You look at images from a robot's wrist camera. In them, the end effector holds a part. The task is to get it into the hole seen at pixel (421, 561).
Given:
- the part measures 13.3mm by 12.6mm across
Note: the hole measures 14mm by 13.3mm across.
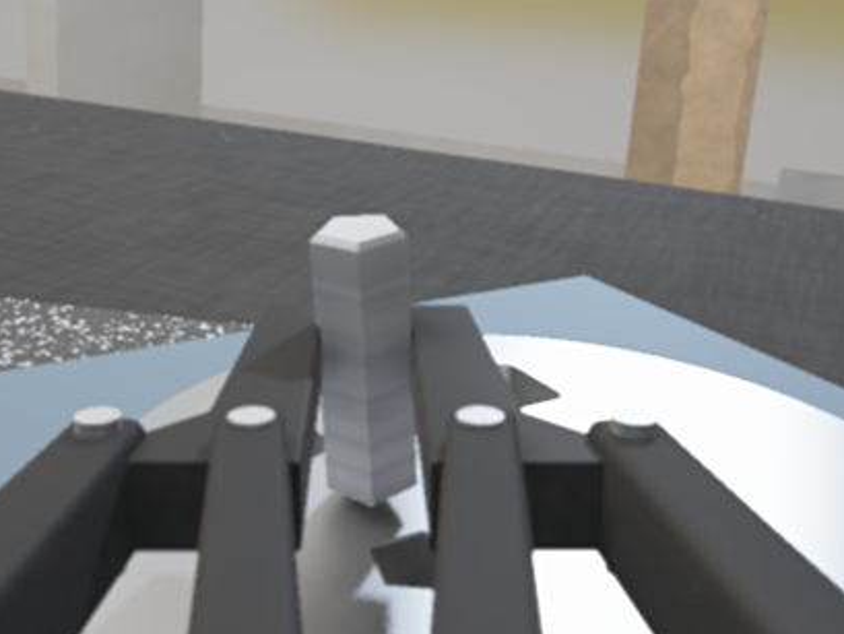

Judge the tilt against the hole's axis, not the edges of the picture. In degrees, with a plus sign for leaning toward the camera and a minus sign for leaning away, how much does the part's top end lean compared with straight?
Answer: +4°
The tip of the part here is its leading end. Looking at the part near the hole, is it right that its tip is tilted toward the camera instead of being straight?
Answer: No
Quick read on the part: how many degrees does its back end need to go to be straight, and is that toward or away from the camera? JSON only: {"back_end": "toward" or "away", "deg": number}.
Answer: {"back_end": "away", "deg": 4}
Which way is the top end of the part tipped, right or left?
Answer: It's tipped left.
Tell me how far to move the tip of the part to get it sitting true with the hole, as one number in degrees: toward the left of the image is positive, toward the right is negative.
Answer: 6°
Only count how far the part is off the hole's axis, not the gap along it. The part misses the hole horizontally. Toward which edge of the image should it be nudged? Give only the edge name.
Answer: right
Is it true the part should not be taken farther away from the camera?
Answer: Yes
